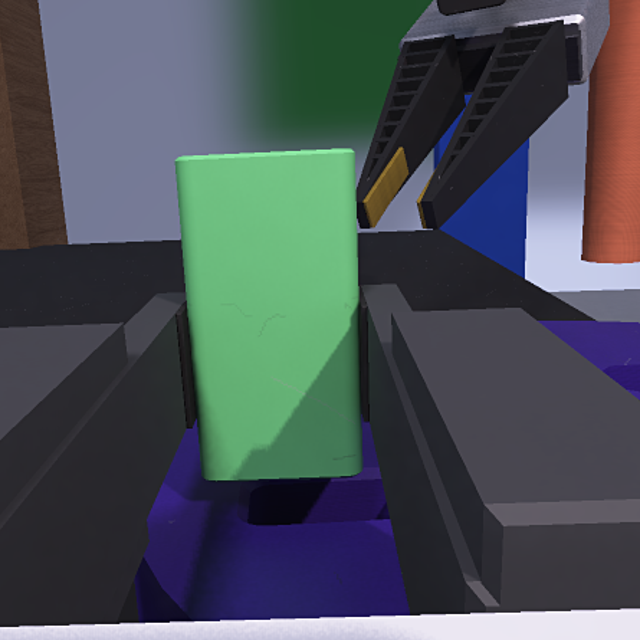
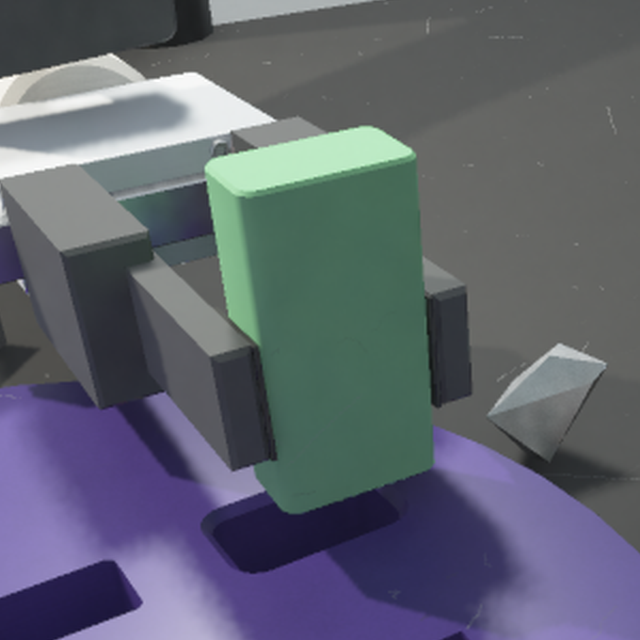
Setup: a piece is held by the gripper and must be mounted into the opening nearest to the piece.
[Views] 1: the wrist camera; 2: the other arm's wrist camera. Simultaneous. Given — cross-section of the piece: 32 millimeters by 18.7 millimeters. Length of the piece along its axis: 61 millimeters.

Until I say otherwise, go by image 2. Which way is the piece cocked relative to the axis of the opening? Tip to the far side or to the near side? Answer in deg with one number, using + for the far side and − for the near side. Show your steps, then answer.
If it were straight, the piece would be seen about 57° from end-on
It's seen about 57° from end-on
Its upper end leans 57 - 57 = 0°
Answer: 0

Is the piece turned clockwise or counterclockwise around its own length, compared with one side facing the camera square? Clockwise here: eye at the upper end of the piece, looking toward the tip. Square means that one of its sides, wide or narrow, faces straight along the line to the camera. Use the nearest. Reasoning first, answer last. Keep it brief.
Across its tip, its midline runs from (272, 495) to (415, 447)
Square to the camera, that would run from (265, 478) to (424, 462)
So it's rolled about 22° counterclockwise
Answer: counterclockwise

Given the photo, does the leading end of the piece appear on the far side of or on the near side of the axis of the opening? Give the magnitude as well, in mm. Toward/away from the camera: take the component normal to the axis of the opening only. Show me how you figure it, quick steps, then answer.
Image 2: tip at (345, 470), opening at (305, 515)
Image 1: tip at (283, 462), opening at (329, 493)
Let g be the gap along the axis, d the offset away from image 2's camera, and s the offset to the right in image 2
s ≈ 8.7 mm
In image 2 it looks 7.5 mm out along the axis: 0.82 g + 0.57 d - 0.01 s = 7.5
In image 1 it looks 6.6 mm out along the axis: 0.9 g - 0.41 d + 0.15 s = 6.6
Solving: g = 7.2 mm, d = 2.9 mm
Answer: 2.9 mm to the far side

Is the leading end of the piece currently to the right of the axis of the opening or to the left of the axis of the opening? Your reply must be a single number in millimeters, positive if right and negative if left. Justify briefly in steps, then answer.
Tip at (345, 470), opening at (305, 515)
Gap along the axis ≈ 7.2 mm
Pushed straight in, it lands at (349, 501)
Its miss has a component of 45.0 px right
Scale that way ≈ 5.17 px/mm
Offset = 45.0 / 5.17 = 8.7 mm
Answer: 8.7
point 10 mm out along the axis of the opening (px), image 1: (327, 448)
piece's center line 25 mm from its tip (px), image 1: (277, 344)
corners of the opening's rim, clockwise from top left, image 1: (250, 477), (401, 469), (419, 512), (245, 521)
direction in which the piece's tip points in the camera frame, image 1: [0.04, 0.97, 0.24]
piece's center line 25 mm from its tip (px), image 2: (332, 355)
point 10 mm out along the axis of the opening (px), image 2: (299, 472)
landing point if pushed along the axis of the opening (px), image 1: (285, 494)
